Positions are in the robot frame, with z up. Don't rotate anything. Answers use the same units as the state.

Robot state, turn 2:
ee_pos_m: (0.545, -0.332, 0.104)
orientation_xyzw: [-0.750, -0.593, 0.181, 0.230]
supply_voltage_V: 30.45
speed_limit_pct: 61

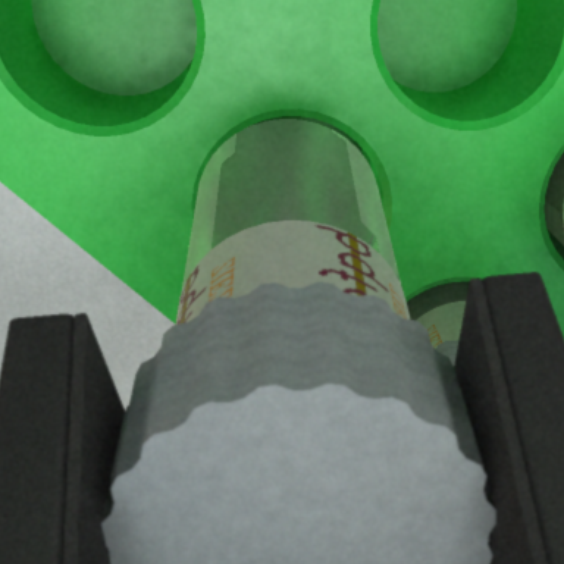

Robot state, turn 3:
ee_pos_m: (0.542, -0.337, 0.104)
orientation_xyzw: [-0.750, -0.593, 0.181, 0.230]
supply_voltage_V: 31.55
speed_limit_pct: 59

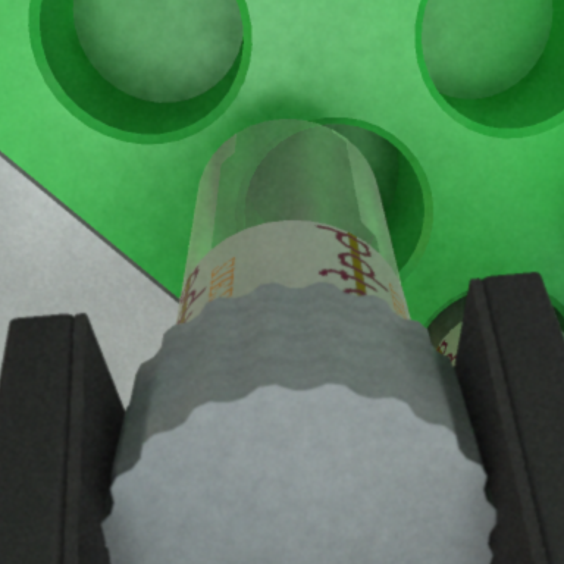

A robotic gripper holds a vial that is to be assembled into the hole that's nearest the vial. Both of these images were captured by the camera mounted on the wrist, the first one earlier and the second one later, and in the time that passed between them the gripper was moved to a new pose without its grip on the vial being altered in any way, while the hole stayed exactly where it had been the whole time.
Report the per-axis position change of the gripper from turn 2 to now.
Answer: (-0.003, -0.005, 0.000)
